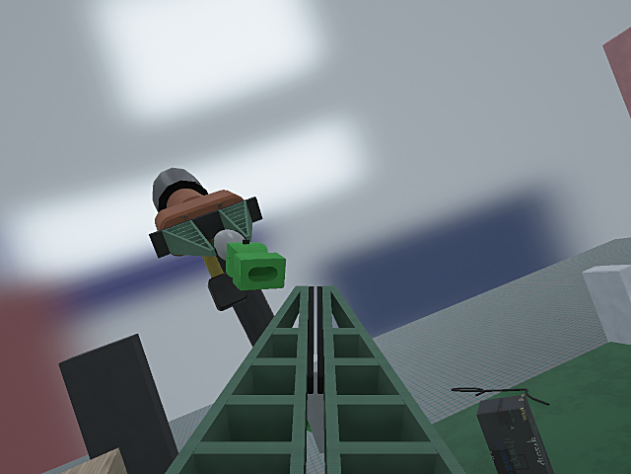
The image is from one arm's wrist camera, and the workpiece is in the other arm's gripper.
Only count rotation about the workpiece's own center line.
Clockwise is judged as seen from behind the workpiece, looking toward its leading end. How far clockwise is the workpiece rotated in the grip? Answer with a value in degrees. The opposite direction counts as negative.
-21
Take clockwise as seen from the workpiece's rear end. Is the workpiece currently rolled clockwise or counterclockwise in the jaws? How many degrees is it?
Counterclockwise, 21°
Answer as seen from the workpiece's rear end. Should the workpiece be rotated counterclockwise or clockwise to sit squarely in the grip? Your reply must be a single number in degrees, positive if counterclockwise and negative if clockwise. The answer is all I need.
-21
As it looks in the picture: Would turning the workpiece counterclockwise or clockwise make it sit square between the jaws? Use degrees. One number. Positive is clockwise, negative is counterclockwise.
-21
